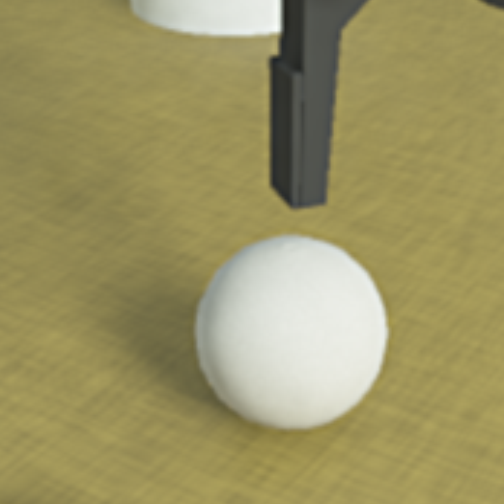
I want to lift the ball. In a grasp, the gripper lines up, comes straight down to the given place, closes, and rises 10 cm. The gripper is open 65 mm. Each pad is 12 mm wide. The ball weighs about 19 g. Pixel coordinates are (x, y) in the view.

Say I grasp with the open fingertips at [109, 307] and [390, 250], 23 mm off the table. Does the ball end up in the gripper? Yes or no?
No
